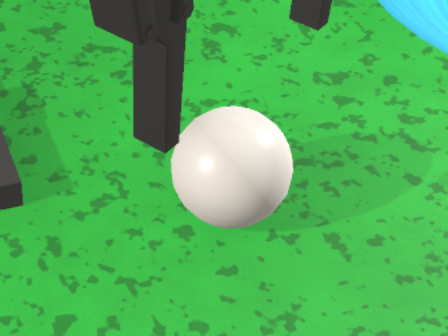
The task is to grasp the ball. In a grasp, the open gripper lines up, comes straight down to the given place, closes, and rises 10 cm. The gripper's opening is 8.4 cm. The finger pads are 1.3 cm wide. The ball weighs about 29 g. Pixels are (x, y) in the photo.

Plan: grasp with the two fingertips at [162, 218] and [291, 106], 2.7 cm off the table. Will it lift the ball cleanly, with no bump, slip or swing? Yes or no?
Yes
